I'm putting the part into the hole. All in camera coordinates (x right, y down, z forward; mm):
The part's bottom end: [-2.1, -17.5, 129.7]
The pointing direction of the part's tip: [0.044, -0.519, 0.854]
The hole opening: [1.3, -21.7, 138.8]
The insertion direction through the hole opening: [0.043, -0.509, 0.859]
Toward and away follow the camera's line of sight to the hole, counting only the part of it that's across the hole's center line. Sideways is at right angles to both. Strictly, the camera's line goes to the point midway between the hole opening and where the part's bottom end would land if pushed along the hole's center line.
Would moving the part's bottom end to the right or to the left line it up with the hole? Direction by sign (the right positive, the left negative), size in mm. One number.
+3.1
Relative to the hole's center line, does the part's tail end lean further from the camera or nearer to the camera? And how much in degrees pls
1° further
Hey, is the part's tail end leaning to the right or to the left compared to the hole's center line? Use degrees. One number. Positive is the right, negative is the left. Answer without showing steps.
0
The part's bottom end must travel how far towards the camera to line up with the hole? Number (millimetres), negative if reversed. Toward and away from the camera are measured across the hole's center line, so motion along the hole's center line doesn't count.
-0.7
